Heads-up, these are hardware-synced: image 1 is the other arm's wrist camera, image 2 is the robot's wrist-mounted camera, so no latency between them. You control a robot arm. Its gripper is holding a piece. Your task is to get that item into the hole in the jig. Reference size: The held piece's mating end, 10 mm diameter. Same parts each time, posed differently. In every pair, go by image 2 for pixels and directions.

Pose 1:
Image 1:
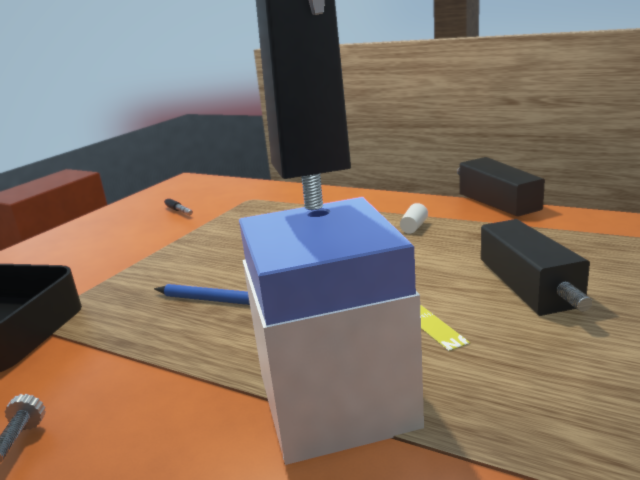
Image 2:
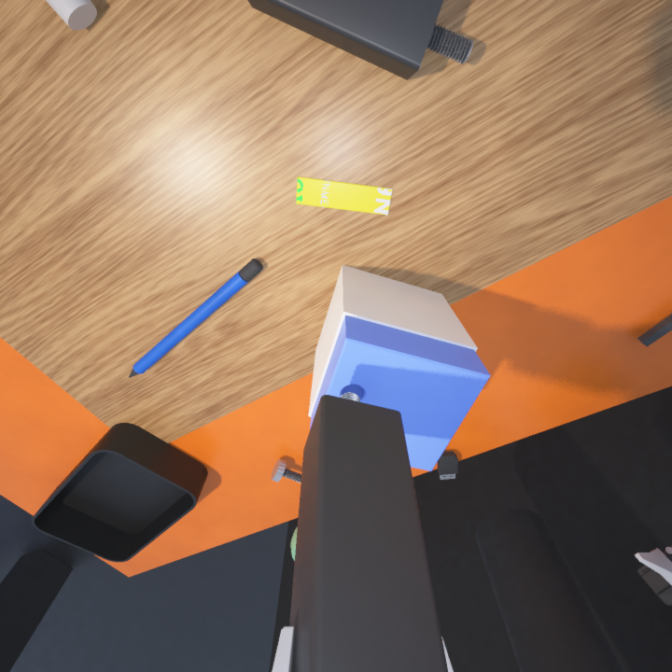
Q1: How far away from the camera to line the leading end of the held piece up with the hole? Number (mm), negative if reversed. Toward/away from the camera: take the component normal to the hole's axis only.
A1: -0.9

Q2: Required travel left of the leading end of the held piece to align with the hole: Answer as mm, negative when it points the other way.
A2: -1.9

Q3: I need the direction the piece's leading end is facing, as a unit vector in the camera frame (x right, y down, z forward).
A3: [0.00, -0.48, 0.88]

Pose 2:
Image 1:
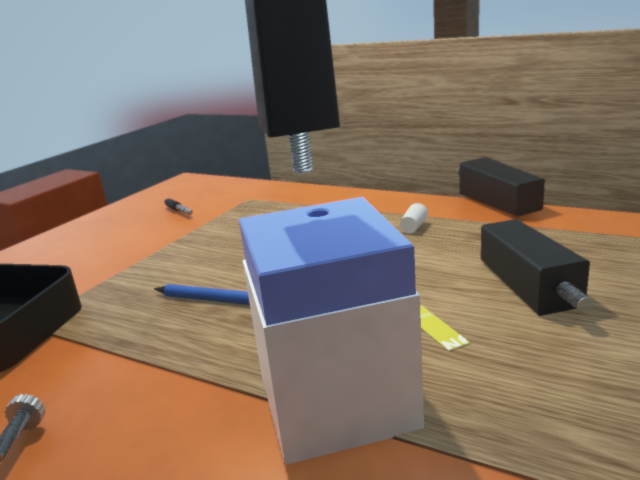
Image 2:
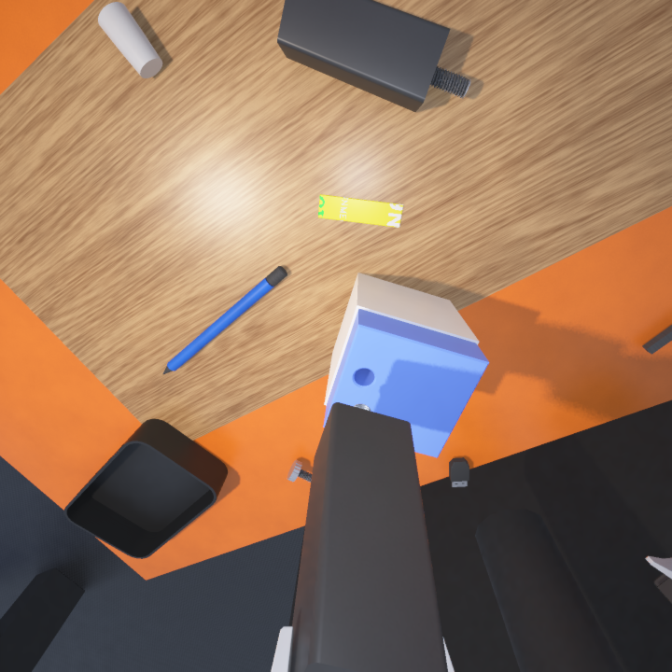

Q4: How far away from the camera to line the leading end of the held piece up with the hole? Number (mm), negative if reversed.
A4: -4.8

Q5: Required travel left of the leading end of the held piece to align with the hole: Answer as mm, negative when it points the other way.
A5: -1.9

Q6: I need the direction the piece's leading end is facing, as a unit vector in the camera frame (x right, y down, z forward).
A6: [0.06, -0.42, 0.91]

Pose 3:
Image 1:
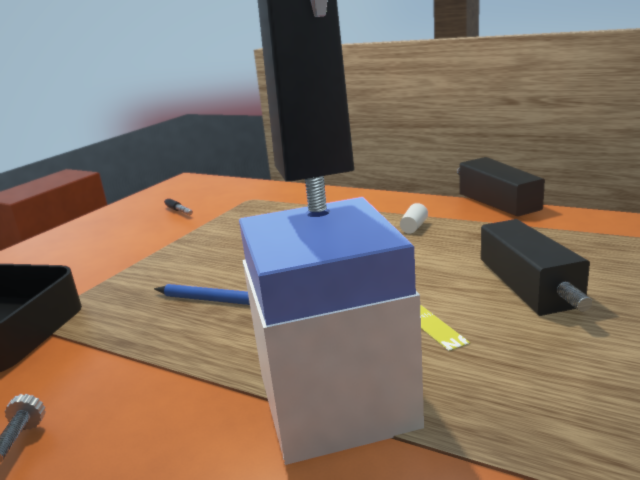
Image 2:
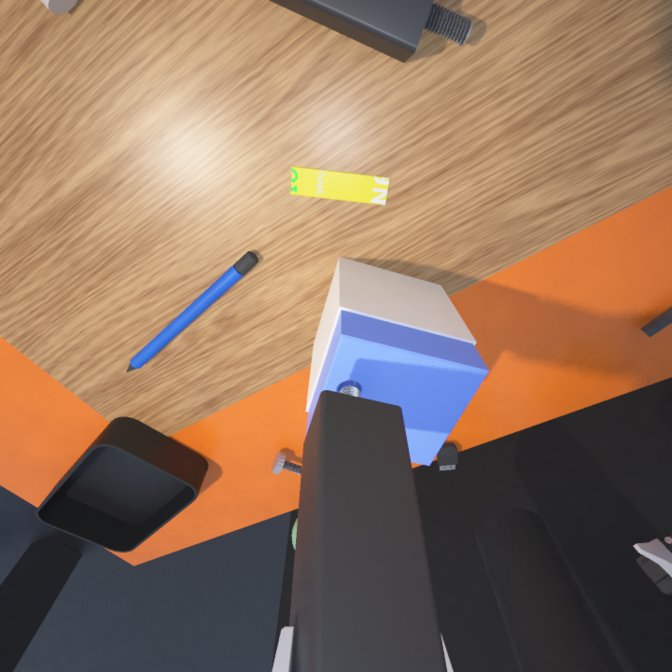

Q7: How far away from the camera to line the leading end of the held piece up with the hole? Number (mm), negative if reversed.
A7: 0.0

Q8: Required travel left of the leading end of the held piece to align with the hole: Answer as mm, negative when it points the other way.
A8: 0.0

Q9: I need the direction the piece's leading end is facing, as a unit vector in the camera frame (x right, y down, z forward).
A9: [0.00, -0.52, 0.85]

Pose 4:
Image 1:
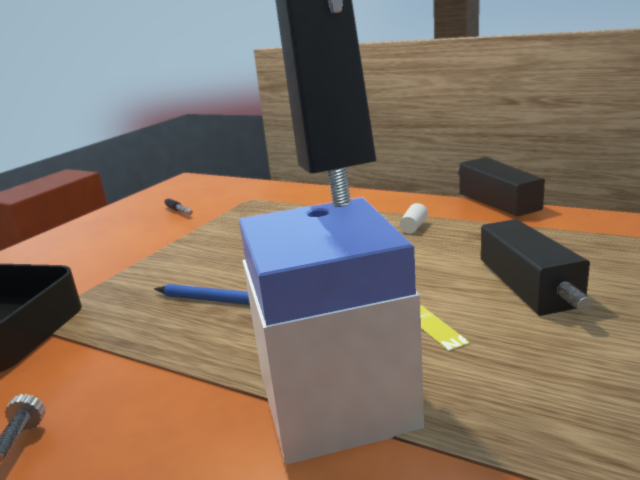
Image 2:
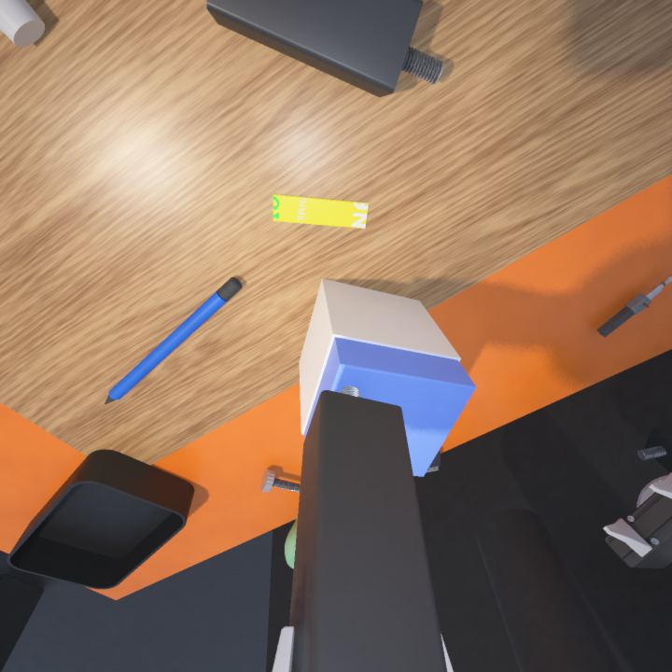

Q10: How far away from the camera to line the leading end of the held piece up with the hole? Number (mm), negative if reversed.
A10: 14.0

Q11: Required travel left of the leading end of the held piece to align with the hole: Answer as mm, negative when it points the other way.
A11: 2.7

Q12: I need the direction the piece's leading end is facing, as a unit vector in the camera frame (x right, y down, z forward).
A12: [0.00, -0.52, 0.85]

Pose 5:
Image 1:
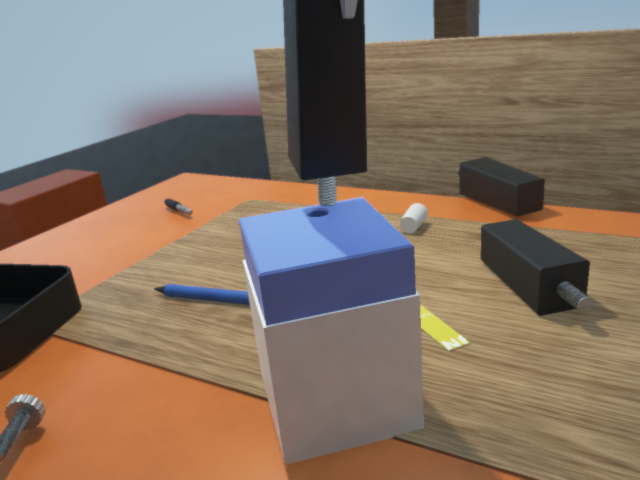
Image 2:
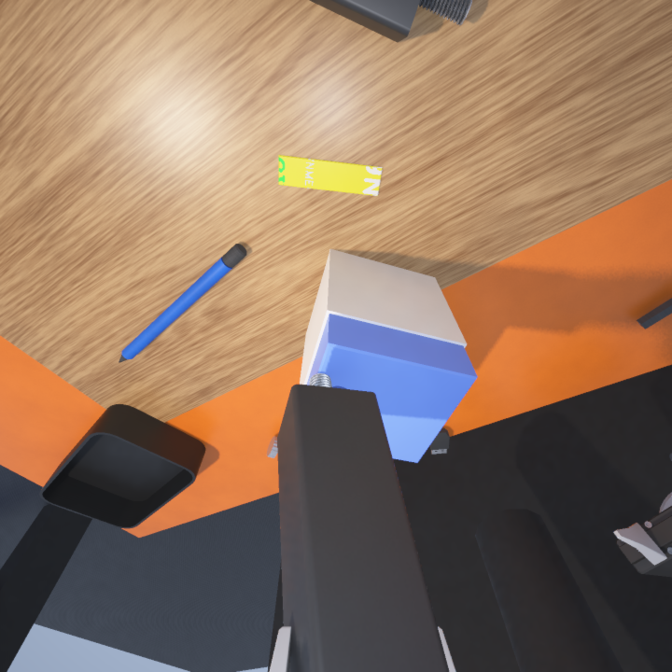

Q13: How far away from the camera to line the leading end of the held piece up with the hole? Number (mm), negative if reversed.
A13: 10.1

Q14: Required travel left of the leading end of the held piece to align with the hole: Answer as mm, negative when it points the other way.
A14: -8.3

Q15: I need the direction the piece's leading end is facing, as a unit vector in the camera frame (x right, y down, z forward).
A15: [-0.14, -0.59, 0.79]
